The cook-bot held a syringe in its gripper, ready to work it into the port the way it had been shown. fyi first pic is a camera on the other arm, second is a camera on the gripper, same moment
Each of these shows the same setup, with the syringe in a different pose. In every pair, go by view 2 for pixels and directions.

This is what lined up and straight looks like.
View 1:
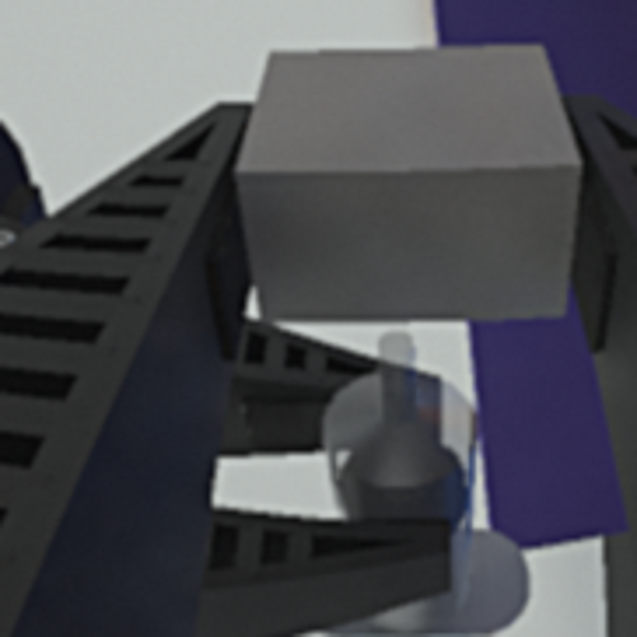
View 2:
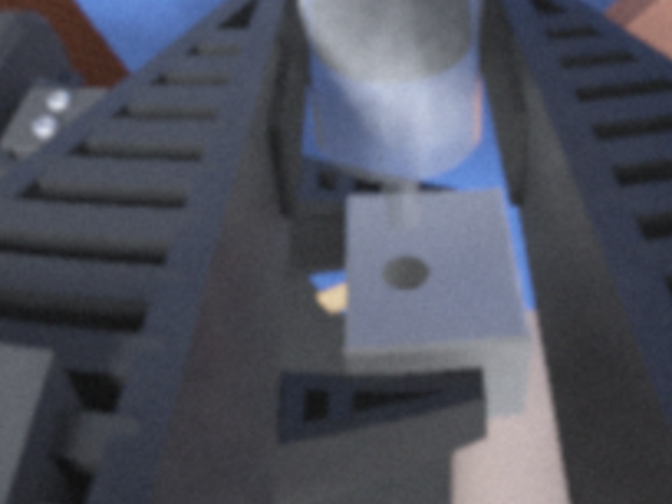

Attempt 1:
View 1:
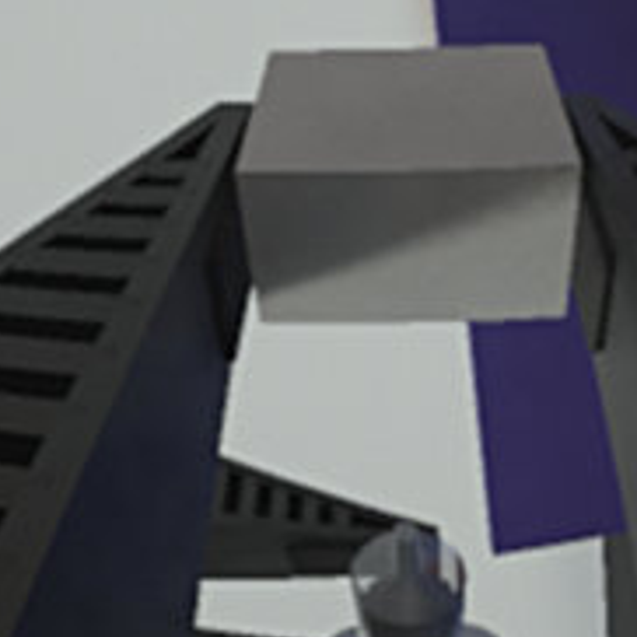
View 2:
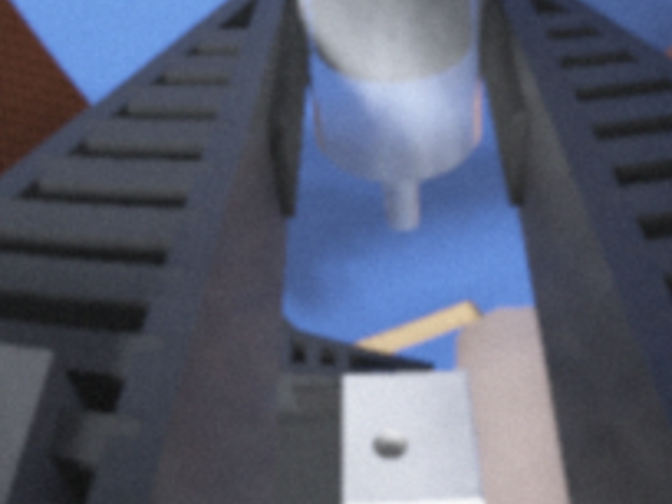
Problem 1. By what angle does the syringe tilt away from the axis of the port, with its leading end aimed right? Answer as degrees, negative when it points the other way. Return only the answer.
0
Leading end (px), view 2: (403, 220)
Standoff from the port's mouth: 62.5 mm

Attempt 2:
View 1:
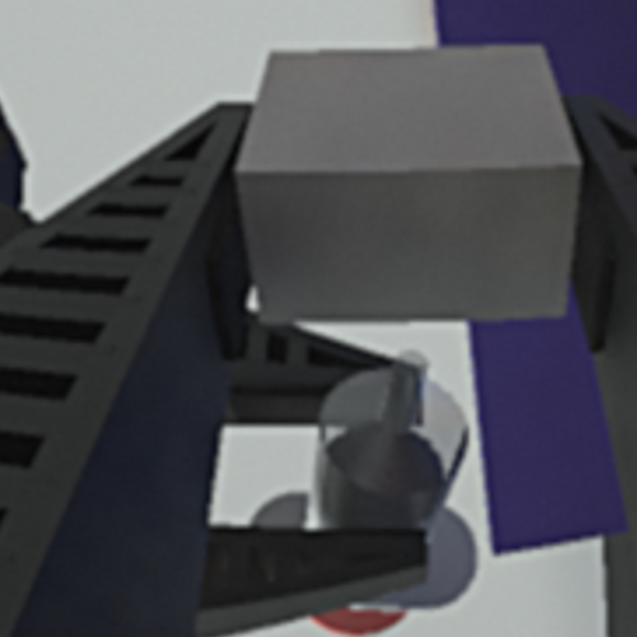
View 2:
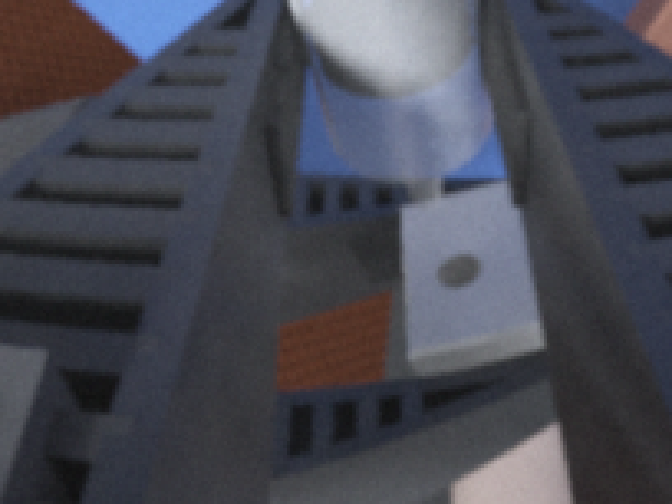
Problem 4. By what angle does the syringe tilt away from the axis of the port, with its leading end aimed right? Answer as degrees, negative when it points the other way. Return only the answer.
-6
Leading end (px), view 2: (427, 200)
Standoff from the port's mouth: 14.1 mm

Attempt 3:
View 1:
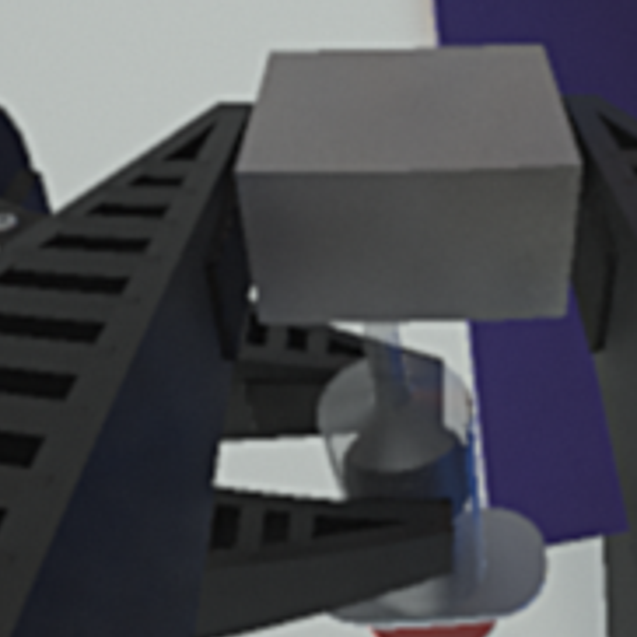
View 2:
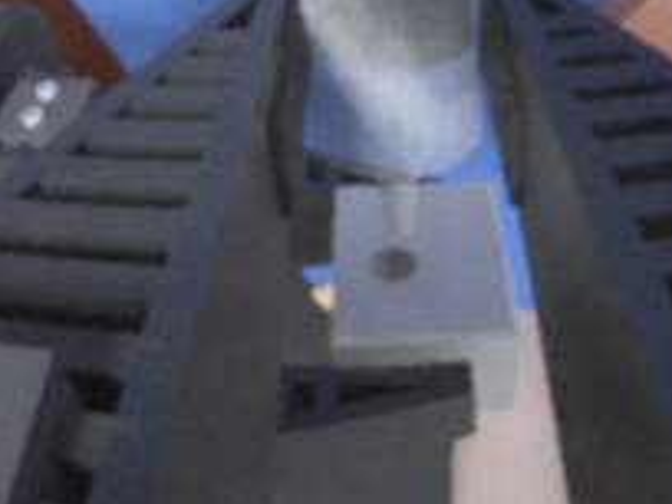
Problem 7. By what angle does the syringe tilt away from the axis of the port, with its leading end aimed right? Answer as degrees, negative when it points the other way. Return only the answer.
-1
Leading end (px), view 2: (399, 230)
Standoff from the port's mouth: 9.1 mm

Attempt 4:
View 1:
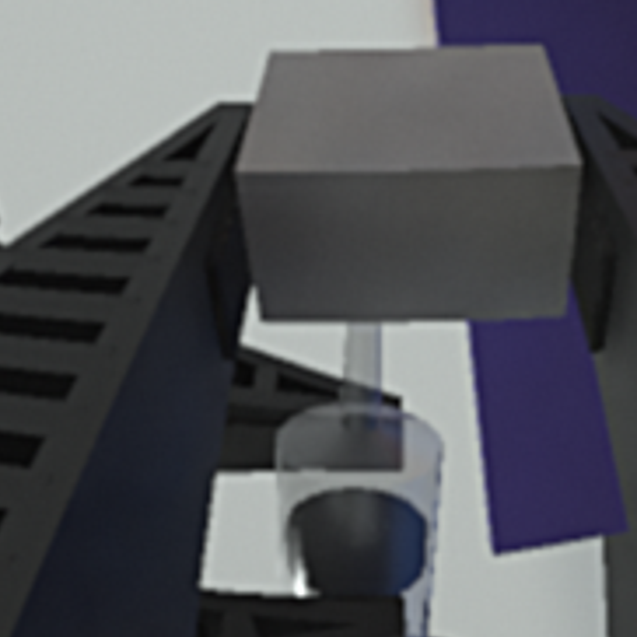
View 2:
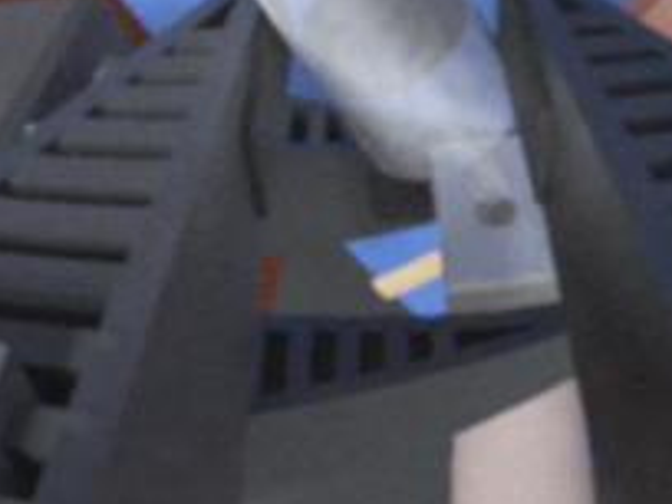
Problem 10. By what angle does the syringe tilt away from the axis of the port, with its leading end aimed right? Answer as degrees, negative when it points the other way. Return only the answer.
20
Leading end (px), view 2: (493, 192)
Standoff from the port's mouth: 7.4 mm

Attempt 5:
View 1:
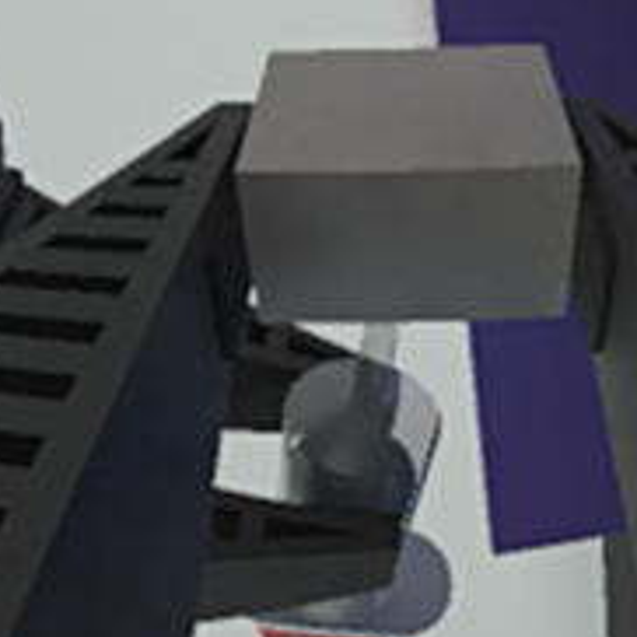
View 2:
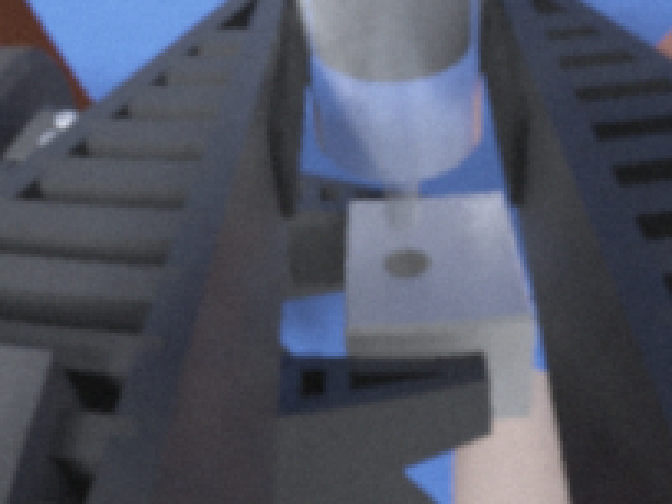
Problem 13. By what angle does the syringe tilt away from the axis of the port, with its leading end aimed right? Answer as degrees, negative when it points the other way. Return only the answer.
0
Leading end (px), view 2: (403, 220)
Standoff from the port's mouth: 8.7 mm
